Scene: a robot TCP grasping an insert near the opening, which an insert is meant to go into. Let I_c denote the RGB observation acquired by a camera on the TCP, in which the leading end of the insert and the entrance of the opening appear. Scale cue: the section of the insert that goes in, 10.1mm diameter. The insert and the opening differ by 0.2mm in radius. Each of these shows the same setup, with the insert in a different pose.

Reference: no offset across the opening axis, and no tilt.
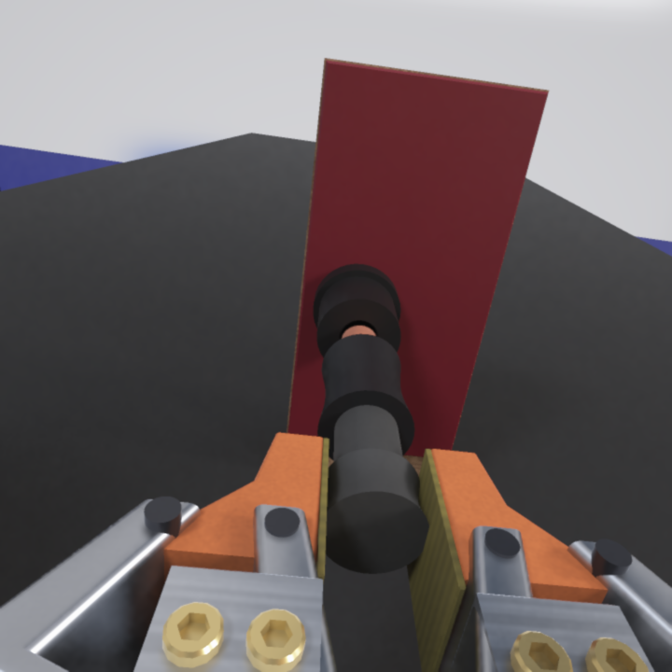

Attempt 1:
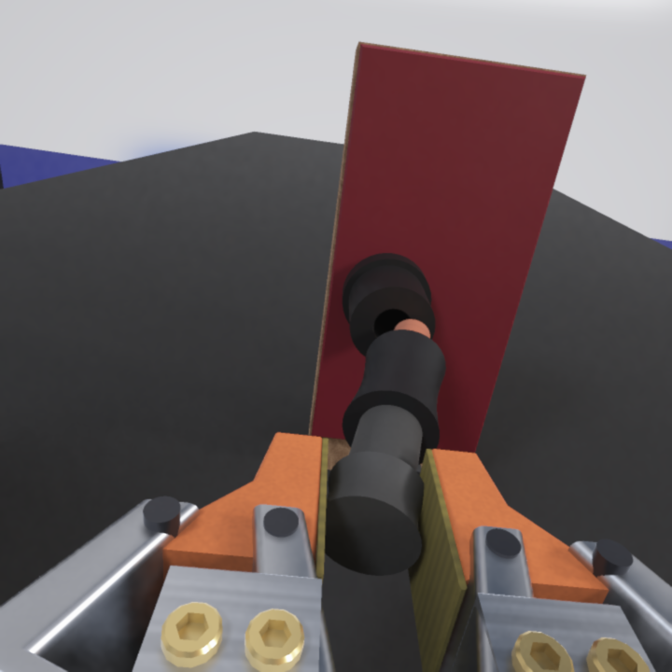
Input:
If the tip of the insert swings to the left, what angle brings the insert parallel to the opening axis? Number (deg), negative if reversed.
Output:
13.3

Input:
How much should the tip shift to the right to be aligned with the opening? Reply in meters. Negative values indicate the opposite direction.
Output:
-0.0050
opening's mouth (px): [392, 327]
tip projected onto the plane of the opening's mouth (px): [411, 330]

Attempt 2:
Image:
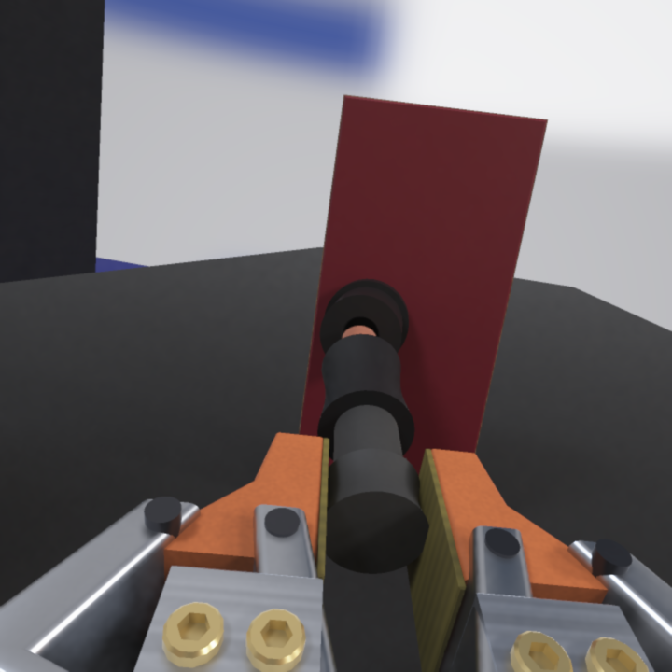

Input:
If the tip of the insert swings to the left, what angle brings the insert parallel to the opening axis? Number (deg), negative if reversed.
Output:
-7.4

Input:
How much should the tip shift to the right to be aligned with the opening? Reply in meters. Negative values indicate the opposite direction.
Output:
0.0000

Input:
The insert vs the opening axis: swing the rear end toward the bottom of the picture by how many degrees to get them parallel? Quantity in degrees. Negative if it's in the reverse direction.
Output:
-13.1
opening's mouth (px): [360, 335]
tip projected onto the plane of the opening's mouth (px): [360, 335]
